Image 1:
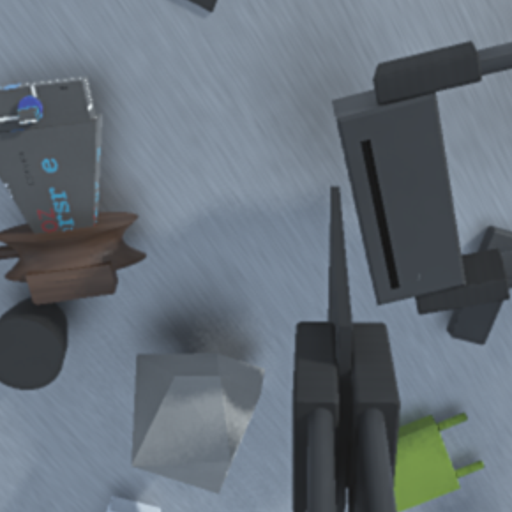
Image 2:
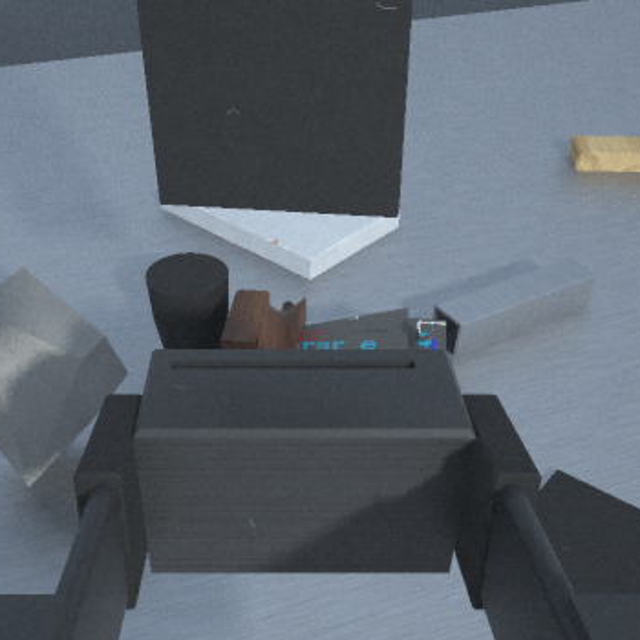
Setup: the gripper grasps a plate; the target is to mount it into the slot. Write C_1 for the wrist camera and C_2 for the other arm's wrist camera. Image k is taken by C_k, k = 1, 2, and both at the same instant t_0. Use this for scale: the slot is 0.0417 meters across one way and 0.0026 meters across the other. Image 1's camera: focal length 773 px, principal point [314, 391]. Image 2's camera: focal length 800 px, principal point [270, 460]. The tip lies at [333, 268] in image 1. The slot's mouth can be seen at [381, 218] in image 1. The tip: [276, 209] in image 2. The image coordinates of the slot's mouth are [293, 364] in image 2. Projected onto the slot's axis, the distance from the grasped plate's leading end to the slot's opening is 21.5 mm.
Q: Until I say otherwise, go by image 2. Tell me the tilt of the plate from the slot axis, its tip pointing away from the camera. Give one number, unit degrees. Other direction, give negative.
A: -1.6
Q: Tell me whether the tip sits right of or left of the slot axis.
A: Left
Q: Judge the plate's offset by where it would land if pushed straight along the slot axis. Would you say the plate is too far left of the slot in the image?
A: Yes
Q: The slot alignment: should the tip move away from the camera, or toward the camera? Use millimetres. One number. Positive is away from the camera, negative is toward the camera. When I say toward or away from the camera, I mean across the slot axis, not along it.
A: -14.8
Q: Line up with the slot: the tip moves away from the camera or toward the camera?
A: Toward
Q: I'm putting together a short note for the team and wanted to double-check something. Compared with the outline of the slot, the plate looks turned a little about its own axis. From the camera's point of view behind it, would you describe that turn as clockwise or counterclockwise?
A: Clockwise
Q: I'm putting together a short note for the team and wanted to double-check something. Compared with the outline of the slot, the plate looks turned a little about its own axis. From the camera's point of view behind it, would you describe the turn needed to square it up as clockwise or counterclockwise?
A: Counterclockwise
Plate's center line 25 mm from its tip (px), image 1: [335, 311]
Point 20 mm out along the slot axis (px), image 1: [389, 241]
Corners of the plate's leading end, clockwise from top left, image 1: [330, 185], [339, 186], [335, 342], [327, 342]
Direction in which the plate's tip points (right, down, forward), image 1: [0.00, -0.52, 0.86]
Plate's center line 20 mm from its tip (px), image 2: [272, 81]
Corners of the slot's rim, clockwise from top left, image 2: [172, 360], [413, 360], [415, 368], [171, 368]
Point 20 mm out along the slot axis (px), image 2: [295, 254]
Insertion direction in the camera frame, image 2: [0.00, 0.78, 0.62]
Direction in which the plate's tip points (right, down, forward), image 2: [0.03, 0.80, 0.60]
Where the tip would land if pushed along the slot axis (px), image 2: [275, 322]
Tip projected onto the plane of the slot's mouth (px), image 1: [329, 241]
